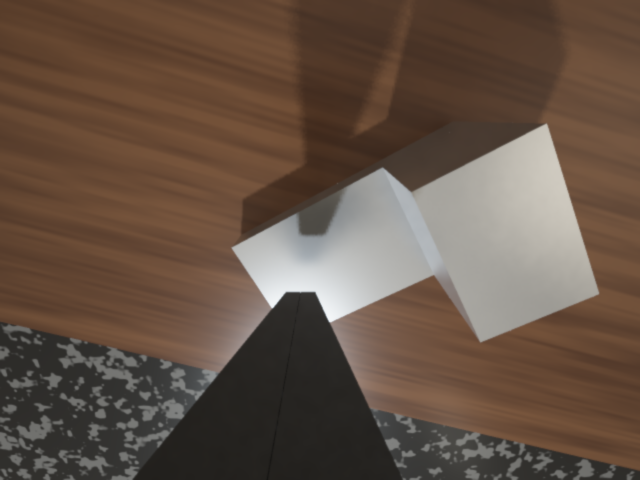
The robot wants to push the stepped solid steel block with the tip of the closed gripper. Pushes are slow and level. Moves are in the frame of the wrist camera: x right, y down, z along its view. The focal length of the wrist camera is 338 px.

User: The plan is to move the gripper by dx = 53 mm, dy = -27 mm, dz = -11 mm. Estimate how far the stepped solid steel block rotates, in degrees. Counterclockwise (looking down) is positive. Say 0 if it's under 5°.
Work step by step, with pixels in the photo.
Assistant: The push goes from (301, 299) to (453, 227).
In the photo, it goes mostly right.
The center of mass is at (412, 230). Projected to the push's height, it's at (421, 242).
The push's line passes through the center of mass.
Pushing right, through the center of mass, slides it with almost no turn.
Answer: 0

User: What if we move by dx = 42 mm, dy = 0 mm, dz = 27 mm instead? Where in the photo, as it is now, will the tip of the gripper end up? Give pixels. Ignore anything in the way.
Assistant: (396, 289)

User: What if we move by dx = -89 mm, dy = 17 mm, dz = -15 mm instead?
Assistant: (34, 358)
